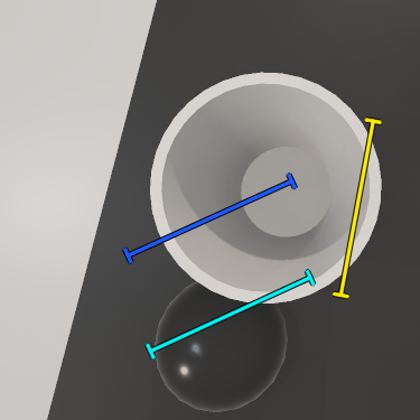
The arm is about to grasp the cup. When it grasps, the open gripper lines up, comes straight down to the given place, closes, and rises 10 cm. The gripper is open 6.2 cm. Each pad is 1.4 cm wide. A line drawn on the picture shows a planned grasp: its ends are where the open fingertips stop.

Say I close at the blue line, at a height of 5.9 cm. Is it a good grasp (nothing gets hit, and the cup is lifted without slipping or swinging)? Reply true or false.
true
